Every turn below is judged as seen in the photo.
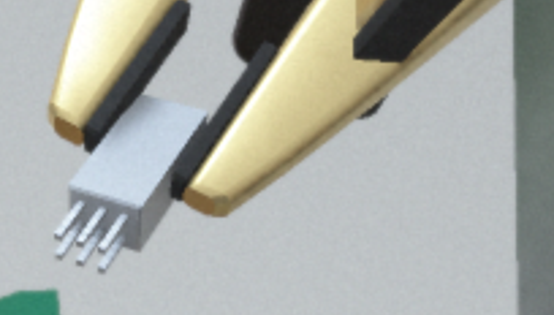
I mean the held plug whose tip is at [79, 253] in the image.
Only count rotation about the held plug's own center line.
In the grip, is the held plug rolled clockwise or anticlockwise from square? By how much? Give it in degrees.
Anticlockwise, 11°
